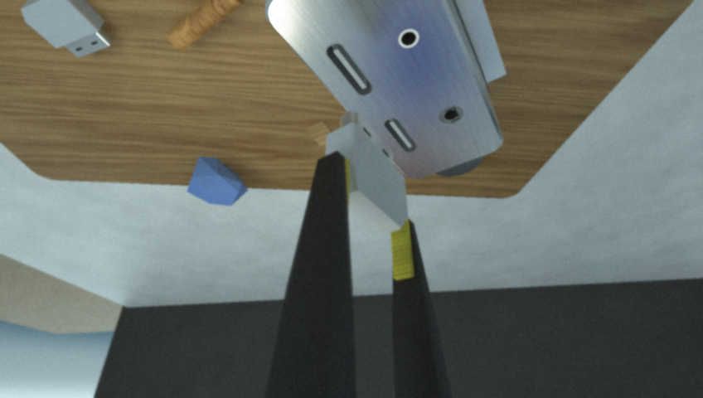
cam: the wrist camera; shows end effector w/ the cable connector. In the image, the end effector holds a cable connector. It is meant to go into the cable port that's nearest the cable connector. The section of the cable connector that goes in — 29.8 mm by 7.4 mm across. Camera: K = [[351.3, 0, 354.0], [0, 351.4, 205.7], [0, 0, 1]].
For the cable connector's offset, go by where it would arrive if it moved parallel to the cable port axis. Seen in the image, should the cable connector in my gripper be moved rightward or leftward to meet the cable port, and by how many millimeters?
Leftward, 5.8 mm

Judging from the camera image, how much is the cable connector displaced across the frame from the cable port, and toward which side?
5.8 mm toward the right

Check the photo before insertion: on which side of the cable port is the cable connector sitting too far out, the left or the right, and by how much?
The right, 5.8 mm

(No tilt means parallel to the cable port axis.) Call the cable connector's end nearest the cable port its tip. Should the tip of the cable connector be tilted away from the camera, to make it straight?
No

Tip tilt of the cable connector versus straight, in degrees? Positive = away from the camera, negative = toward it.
+1.9°

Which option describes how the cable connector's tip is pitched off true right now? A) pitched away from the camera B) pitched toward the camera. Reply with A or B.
A

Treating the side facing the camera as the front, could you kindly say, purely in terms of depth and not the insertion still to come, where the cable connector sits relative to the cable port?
In front of it

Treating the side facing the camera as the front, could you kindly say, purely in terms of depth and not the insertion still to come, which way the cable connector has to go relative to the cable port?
Toward the back

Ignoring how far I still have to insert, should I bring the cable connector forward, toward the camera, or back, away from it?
I should bring it back.
